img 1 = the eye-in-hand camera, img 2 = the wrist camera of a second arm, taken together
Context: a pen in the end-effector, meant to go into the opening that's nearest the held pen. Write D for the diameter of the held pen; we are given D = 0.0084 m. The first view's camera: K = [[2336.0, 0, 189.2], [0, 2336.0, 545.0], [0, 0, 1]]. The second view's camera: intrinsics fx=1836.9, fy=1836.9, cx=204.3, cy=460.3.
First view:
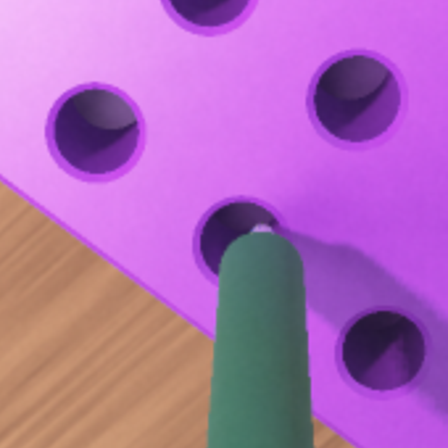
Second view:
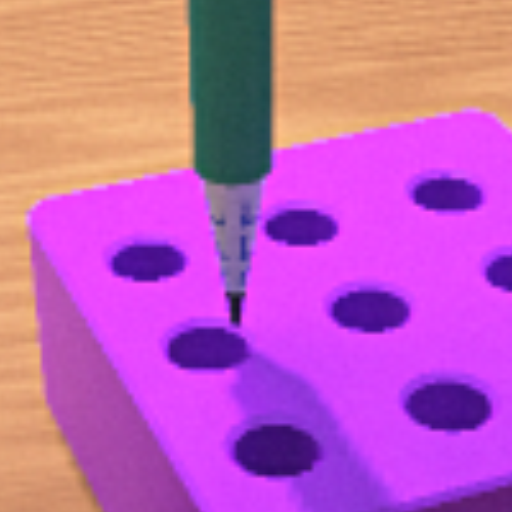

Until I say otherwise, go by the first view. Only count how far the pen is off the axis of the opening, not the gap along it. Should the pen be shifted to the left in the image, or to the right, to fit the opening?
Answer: It should be shifted to the left.

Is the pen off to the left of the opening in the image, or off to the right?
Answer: It's off to the right.

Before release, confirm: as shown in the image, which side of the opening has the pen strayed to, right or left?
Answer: Right

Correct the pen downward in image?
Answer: Yes

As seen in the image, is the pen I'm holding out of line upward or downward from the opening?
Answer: upward
